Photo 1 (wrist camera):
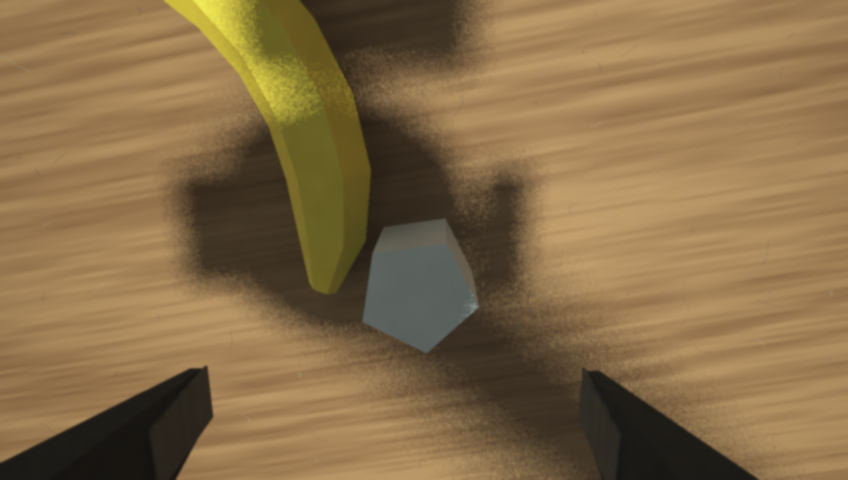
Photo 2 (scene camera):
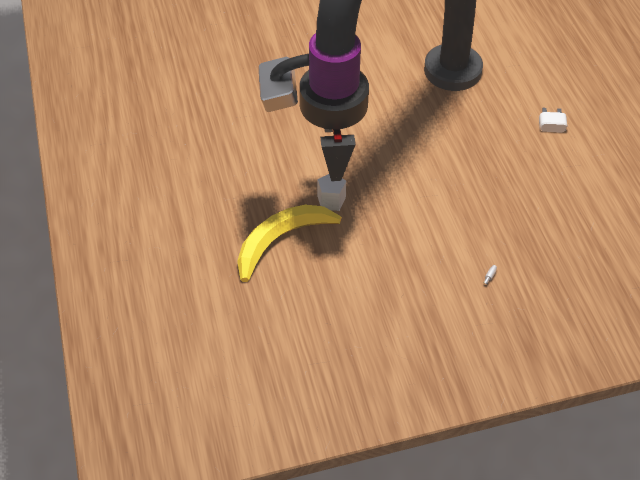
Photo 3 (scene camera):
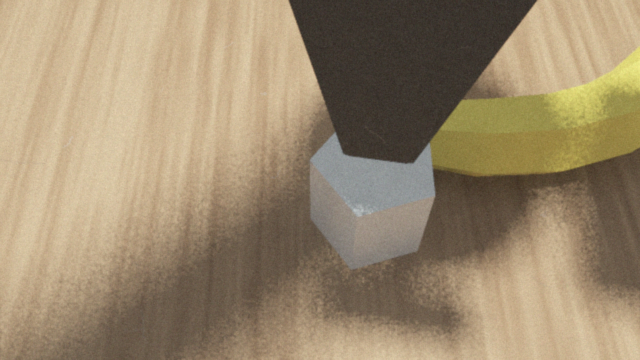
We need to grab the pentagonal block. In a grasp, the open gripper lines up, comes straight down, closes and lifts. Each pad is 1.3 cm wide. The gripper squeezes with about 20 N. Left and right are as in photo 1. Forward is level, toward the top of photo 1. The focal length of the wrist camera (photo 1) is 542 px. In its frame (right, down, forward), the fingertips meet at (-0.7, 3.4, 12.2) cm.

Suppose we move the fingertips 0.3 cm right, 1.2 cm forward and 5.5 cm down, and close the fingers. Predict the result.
The fingers miss it, and close on air.

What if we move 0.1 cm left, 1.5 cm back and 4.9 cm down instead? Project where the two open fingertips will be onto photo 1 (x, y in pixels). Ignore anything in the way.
(274, 352) and (533, 354)

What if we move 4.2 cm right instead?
(397, 393) and (773, 396)

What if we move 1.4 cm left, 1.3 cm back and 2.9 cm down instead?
(208, 380) and (501, 383)

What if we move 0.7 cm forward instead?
(208, 364) and (582, 367)
